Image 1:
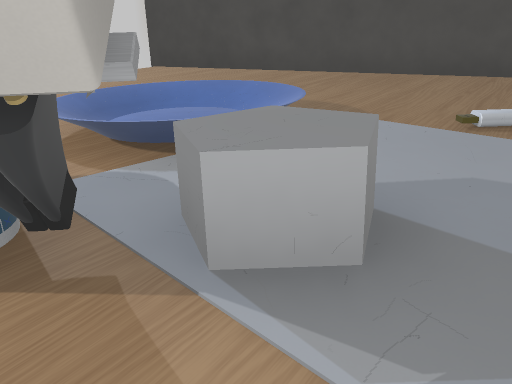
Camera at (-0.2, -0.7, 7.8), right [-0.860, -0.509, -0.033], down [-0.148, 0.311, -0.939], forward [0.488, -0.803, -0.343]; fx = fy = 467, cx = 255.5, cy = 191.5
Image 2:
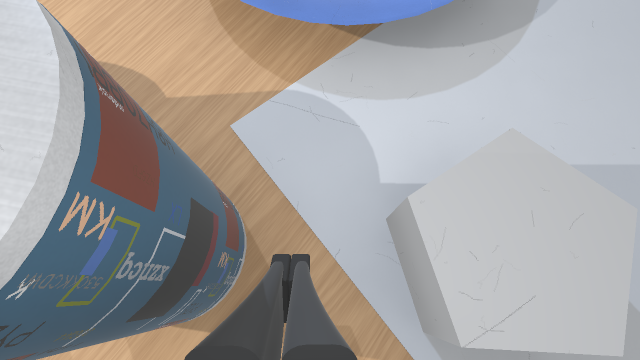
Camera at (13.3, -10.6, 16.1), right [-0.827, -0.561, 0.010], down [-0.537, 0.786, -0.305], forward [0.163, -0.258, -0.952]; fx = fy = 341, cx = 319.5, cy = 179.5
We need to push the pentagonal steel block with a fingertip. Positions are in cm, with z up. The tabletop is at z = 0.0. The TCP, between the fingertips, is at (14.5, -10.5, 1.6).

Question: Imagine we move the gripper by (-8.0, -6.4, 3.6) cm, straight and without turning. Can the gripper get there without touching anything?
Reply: No.
